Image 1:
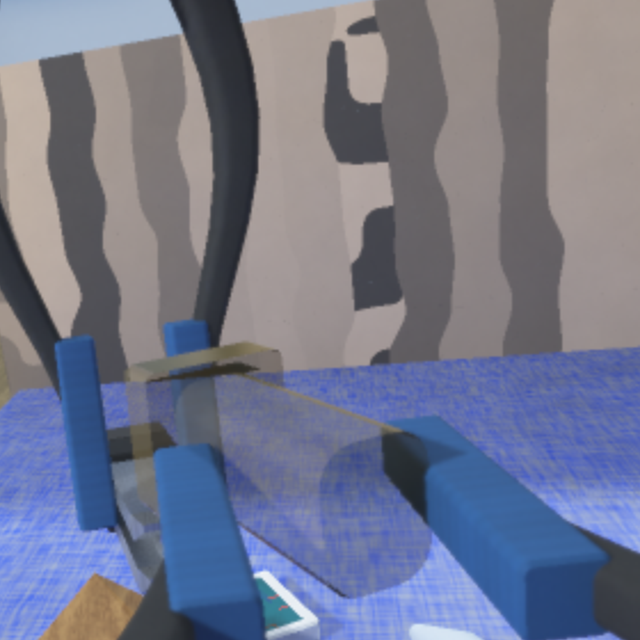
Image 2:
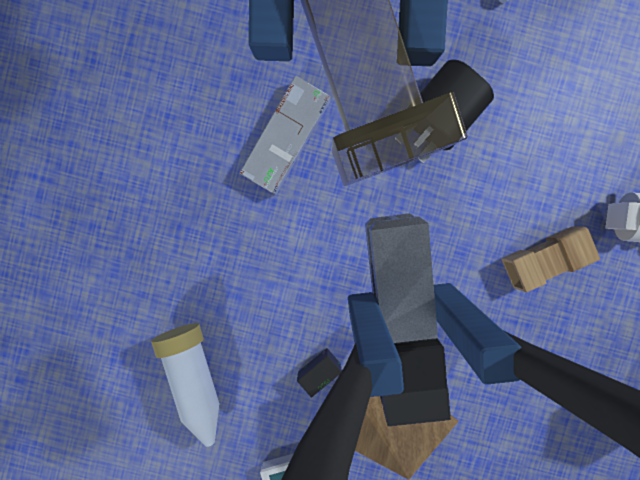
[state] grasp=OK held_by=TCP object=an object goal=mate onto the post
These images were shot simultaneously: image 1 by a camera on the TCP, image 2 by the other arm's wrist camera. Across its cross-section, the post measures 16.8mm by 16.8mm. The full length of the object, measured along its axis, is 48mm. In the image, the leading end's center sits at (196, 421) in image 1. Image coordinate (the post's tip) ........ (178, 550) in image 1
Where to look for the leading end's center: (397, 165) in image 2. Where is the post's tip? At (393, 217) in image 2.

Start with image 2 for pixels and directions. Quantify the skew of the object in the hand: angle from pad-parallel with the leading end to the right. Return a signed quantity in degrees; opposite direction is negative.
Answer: 22
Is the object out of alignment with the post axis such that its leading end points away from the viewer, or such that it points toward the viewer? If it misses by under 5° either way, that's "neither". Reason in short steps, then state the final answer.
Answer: If it were straight, the object would be seen about 91° from end-on
It's seen about 92° from end-on
Its back end leans 92 - 91 = 1° away from the viewer, so its leading end points toward the viewer
Final answer: neither
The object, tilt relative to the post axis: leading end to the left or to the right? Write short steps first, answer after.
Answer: Leading end at (397, 165)
30 mm back along its center line: (353, 36)
If it were straight, that would be at (384, 25)
The difference has a component of 31.9 px to the left
At about 4.69 px/mm, that's 31.9 / 4.69 = 6.8 mm
Its back end leans asin(6.8 / 30) = 13° that way, so its leading end points to the right
Final answer: right
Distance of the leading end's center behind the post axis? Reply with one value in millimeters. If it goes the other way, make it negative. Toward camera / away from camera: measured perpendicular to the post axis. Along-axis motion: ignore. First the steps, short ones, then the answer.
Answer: Image 2: leading end at (397, 165), post at (393, 217)
Image 1: leading end at (196, 421), post at (178, 550)
Let g be the gap along the axis, d the offset away from image 2's camera, and s the offset to the right in image 2
s ≈ 2.2 mm
In image 2 it looks 11.6 mm out along the axis: 0.99 g + 0.11 d = 11.6
In image 1 it looks -17.1 mm out along the axis: 0.42 g + 0.77 d - 0.49 s = -17.1
Solving: g = 14.9 mm, d = -29.0 mm
Final answer: -29.0
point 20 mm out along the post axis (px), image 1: (204, 594)
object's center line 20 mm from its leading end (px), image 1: (256, 452)
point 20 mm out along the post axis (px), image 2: (387, 152)
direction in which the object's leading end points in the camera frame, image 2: [0.34, 0.94, 0.09]
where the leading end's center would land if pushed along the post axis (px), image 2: (403, 230)
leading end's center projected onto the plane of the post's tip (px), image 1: (177, 404)
